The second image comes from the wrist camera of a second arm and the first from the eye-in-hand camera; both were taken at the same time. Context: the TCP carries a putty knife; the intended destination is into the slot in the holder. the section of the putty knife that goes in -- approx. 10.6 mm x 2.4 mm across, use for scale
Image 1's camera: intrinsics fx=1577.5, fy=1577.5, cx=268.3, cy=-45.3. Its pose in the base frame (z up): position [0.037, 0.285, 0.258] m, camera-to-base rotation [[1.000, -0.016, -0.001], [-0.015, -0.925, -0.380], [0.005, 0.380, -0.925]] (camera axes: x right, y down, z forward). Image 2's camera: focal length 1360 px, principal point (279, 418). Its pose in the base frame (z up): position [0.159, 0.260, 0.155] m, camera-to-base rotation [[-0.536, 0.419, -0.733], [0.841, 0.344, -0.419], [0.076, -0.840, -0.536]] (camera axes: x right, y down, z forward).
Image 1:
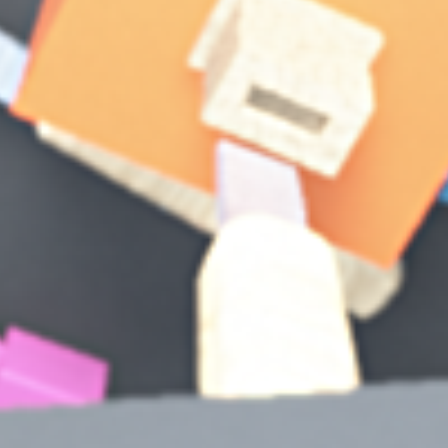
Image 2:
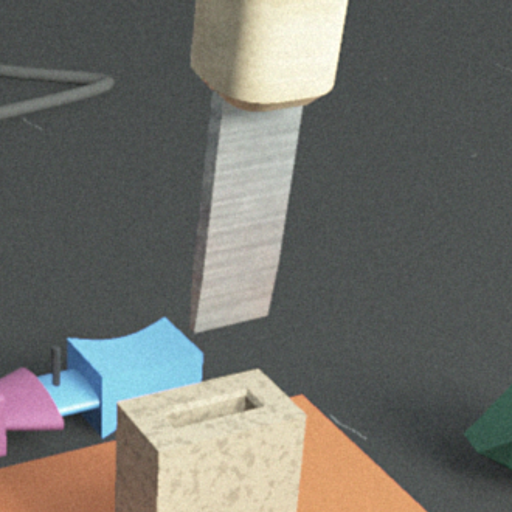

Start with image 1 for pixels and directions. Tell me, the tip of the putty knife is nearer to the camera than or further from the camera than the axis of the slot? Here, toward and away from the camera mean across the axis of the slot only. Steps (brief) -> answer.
Image 1: leading end at (256, 157), slot at (287, 113)
Image 2: leading end at (228, 321), slot at (211, 408)
Let g be the gap along the axis, d the offset away from image 1's camera, and s the offset to the right in image 1
s ≈ -4.3 mm
In image 1 it looks 5.6 mm out along the axis: 0.47 g + 0.88 d + 0.02 s = 5.6
In image 2 it looks 10.8 mm out along the axis: 0.85 g + 0.29 d - 0.45 s = 10.8
Solving: g = 10.1 mm, d = 1.1 mm
So: further
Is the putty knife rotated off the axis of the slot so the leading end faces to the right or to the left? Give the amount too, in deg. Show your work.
Leading end at (256, 157)
50 mm back along its center line: (275, 357)
If it were straight, that would be at (254, 397)
The difference has a component of 21.3 px to the right
At about 9.69 px/mm, that's 21.3 / 9.69 = 2.2 mm
Its rear end leans asin(2.2 / 50) = 3° that way, so its leading end points to the left
So: left, 3°
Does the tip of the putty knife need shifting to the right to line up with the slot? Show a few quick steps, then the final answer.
Leading end at (256, 157), slot at (287, 113)
Gap along the axis ≈ 10.2 mm
Pushed straight in, it lands at (256, 121)
Its miss has a component of 31.1 px to the left
Scale that way ≈ 7.2 px/mm
Offset = 31.1 / 7.2 = 4.3 mm
So: yes
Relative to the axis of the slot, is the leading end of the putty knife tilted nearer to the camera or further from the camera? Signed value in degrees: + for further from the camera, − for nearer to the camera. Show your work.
If it were straight, the putty knife would be seen about 30° from end-on
It's seen about 24° from end-on
Its rear end leans 30 - 24 = 6° nearer to the camera, so its leading end points further from the camera
So: 6
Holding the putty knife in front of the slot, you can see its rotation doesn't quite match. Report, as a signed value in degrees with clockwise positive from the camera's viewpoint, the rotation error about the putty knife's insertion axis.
-3 degrees
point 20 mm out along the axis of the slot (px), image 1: (289, 188)
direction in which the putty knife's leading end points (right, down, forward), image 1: [-0.05, -0.29, 0.96]
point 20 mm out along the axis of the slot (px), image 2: (220, 264)
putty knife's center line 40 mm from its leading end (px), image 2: (270, 9)
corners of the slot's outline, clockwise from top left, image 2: (162, 411), (245, 391), (259, 405), (175, 425)
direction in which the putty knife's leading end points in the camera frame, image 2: [-0.13, 0.78, 0.61]
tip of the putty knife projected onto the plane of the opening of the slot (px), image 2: (224, 391)
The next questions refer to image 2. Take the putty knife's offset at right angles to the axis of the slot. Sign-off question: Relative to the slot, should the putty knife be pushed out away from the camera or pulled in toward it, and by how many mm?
In toward the camera, 4.2 mm
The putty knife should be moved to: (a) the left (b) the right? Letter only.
a
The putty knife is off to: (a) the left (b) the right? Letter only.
b
